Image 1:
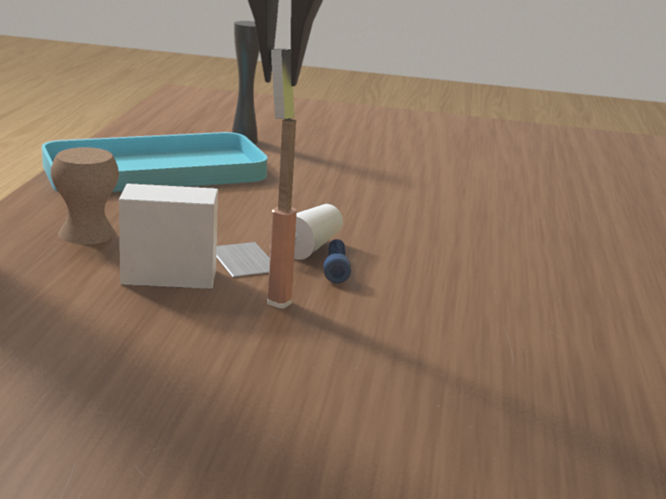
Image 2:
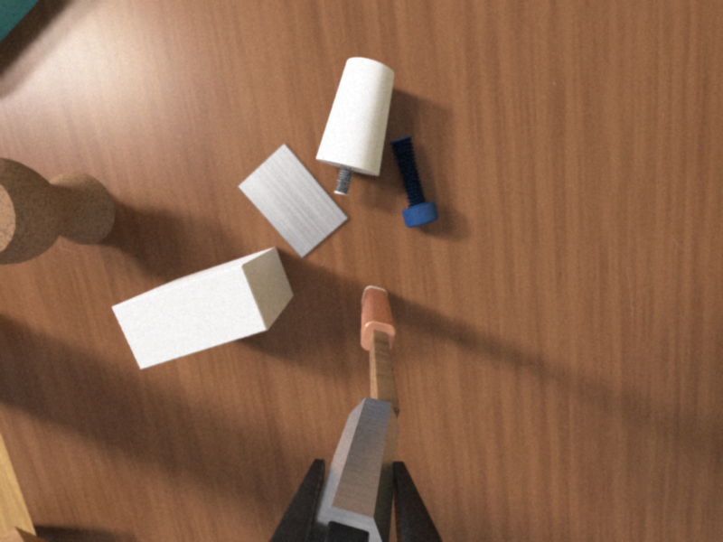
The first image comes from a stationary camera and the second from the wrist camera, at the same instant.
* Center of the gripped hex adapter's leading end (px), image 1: [284, 117]
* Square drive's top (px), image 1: [289, 120]
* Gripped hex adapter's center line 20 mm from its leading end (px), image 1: [282, 83]
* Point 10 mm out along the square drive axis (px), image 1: [290, 103]
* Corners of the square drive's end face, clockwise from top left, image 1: [281, 120], [287, 118], [296, 120], [290, 122]
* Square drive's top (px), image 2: [385, 416]
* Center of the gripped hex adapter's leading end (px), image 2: [374, 419]
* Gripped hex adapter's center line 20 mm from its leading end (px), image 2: [363, 466]
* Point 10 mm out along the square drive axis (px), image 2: [387, 440]
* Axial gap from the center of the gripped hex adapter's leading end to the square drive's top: 1 mm
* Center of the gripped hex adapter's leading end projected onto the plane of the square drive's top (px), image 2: [374, 417]
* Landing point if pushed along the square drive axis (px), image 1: [284, 119]
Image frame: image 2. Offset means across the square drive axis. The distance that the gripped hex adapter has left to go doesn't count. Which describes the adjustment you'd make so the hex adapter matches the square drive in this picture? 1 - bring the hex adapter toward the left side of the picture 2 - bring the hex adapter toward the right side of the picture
2
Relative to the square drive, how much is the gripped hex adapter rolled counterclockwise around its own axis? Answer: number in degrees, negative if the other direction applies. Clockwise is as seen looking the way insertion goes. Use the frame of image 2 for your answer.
4
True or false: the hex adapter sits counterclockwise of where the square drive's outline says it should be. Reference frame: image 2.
True.
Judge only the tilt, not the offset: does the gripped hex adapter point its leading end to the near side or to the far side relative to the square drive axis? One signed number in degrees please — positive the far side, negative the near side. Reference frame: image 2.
6
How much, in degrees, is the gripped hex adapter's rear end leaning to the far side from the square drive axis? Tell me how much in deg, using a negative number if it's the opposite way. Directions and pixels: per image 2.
-6
